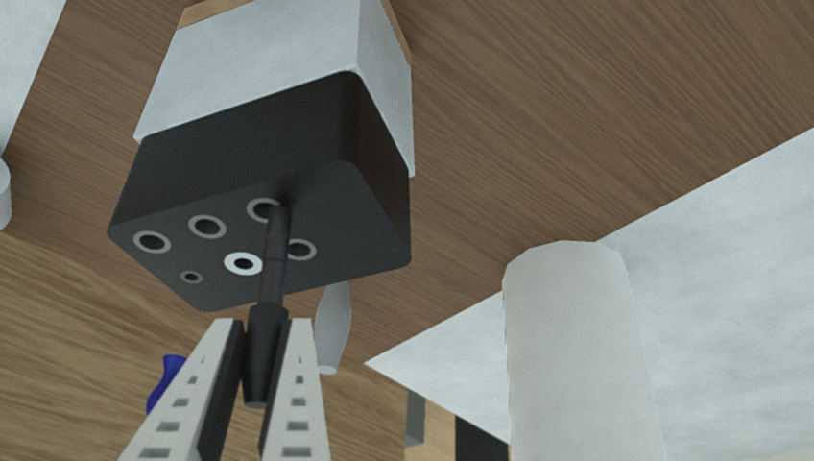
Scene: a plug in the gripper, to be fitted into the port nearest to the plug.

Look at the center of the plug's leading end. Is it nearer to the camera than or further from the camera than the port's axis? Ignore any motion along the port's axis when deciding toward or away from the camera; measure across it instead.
nearer

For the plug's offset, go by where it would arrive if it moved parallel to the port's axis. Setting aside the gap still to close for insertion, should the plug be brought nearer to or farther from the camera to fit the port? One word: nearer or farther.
farther

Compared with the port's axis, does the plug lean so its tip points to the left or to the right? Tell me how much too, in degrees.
1.8° left

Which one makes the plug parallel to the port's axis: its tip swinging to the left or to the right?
right

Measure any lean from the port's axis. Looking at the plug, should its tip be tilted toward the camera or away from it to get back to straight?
away

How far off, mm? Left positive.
-3.9 mm
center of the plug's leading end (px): (281, 209)
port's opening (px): (266, 210)
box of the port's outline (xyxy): [252, 202, 279, 219]
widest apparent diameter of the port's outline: 26 px
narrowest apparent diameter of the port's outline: 17 px
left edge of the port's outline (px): (252, 208)
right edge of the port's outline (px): (279, 212)
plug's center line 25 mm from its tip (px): (271, 292)
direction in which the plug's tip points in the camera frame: [-0.01, -0.87, 0.50]
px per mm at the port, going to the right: 3.7

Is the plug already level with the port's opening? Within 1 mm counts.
yes
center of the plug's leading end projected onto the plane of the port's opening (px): (281, 207)
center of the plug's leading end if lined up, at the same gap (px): (265, 212)
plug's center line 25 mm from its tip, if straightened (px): (269, 284)
